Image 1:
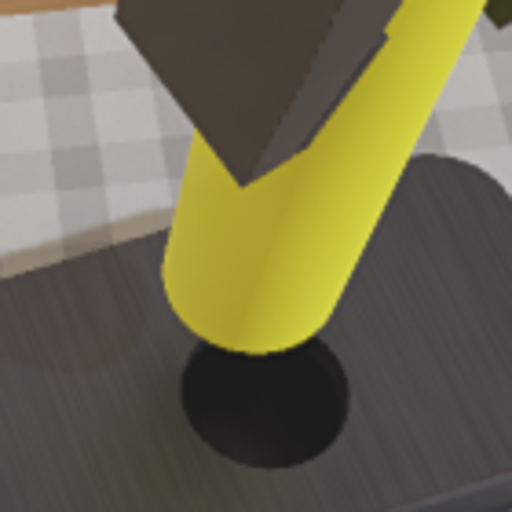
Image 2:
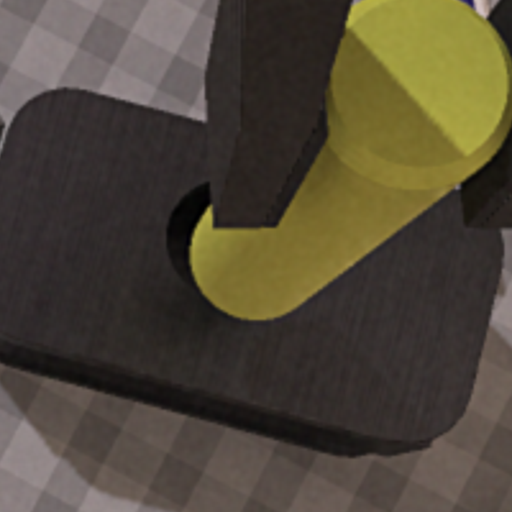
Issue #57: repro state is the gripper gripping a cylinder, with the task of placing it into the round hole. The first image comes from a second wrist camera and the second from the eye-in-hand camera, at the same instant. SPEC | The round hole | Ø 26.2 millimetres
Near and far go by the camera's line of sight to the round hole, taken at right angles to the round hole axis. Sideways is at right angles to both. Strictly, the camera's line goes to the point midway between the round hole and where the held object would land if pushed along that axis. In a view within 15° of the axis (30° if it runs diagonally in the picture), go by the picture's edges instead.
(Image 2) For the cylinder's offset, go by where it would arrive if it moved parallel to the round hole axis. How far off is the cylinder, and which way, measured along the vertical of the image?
9.9 mm toward the bottom
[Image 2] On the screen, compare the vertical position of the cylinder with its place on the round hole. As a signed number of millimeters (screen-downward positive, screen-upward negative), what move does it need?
-9.9 mm
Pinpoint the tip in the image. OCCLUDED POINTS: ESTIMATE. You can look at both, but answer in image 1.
(248, 281)
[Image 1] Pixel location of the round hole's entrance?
(264, 391)
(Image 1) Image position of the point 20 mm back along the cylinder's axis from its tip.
(273, 210)
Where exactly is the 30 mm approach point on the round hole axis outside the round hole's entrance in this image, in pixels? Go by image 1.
(303, 305)
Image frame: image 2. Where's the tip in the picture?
(253, 258)
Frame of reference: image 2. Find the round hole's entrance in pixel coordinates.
(227, 239)
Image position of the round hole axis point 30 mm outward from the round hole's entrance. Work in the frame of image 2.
(263, 194)
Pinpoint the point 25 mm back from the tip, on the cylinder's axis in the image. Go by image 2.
(289, 219)
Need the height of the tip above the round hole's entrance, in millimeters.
21.8 mm
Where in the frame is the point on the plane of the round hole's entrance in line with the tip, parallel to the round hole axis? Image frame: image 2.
(228, 284)
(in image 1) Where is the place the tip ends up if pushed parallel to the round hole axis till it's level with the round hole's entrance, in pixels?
(225, 344)
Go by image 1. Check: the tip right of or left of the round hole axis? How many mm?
left, 8.3 mm
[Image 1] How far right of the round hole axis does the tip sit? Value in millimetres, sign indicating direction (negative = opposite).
-8.3
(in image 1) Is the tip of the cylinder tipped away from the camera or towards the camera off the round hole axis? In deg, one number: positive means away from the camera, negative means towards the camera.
0
